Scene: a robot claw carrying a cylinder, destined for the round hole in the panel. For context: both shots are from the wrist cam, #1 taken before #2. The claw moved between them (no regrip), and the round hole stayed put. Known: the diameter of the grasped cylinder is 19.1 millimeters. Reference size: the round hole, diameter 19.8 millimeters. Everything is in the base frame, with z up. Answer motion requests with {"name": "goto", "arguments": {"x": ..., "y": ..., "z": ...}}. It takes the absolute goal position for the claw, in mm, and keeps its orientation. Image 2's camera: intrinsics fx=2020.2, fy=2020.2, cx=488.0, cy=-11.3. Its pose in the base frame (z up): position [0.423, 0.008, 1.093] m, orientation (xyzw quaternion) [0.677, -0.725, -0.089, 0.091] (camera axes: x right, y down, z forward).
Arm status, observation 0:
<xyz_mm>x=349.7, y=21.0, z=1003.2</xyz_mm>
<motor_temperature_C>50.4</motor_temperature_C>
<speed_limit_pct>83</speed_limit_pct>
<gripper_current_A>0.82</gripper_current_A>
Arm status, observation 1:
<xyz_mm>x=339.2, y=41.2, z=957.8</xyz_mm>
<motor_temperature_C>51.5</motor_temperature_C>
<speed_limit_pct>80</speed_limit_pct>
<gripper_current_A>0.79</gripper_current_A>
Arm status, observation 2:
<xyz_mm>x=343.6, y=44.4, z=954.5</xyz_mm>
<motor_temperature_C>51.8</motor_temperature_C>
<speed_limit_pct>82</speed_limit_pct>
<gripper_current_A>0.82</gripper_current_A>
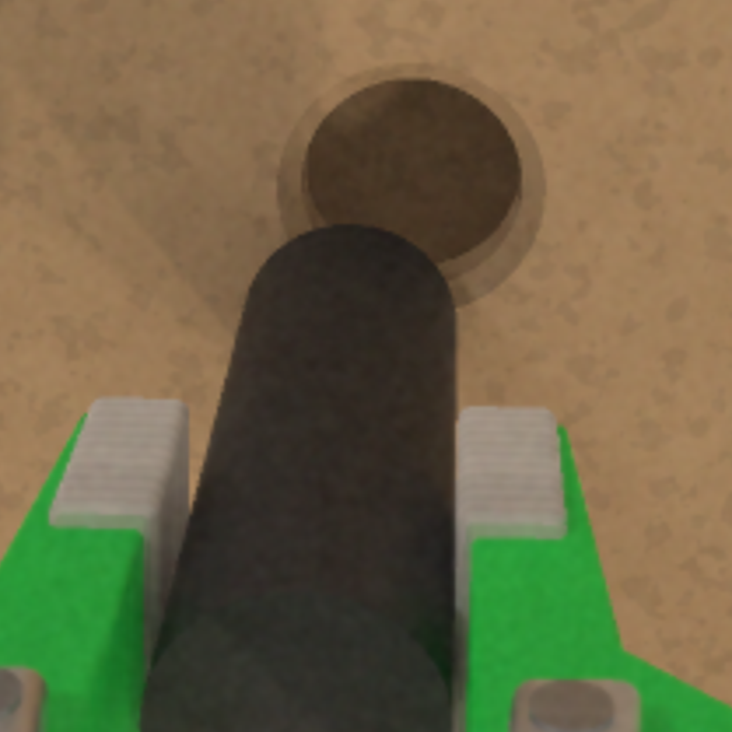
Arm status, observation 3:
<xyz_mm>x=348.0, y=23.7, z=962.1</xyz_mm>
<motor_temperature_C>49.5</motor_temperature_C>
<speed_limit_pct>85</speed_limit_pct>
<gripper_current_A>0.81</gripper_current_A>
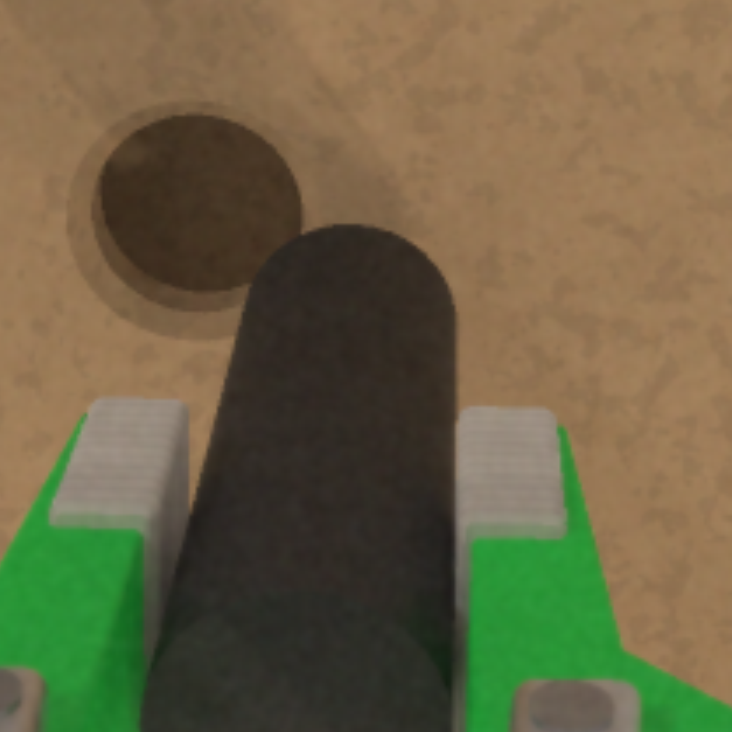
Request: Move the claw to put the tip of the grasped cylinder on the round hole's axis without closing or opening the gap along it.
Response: {"name": "goto", "arguments": {"x": 355.3, "y": 38.0, "z": 962.1}}

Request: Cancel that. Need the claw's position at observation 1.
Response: x=339.2, y=41.2, z=957.8

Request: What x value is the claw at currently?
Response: 348.0 mm
